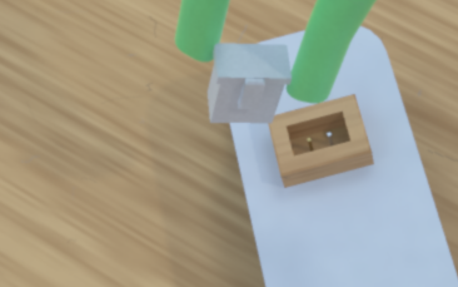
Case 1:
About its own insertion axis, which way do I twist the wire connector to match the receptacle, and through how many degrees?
Counterclockwise, through 6 degrees.

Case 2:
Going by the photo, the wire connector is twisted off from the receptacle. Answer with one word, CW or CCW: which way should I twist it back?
CCW

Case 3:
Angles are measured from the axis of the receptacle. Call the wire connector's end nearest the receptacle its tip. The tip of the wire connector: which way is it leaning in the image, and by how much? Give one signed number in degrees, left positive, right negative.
20°

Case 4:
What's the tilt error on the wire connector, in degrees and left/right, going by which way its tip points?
20° left

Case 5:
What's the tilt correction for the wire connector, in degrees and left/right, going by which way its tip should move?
20° right

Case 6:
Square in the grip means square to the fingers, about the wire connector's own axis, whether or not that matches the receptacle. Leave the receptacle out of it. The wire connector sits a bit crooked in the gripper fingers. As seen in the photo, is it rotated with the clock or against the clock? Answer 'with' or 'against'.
against

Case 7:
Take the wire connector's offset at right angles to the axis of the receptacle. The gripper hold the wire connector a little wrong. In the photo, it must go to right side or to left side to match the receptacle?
Right side
